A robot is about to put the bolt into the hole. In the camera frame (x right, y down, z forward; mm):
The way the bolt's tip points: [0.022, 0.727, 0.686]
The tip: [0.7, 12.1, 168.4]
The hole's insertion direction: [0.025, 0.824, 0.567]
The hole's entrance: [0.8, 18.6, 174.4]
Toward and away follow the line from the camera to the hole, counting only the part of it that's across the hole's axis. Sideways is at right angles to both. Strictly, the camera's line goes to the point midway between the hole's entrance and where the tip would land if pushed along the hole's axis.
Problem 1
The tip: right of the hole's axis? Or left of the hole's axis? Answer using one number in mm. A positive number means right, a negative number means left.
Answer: 0.1
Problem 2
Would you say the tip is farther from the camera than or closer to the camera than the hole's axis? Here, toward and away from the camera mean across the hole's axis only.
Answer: Closer
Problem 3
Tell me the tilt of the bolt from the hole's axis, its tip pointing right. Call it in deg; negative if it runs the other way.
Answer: 0
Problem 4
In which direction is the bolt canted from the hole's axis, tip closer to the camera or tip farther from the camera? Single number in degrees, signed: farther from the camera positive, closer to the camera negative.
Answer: 9
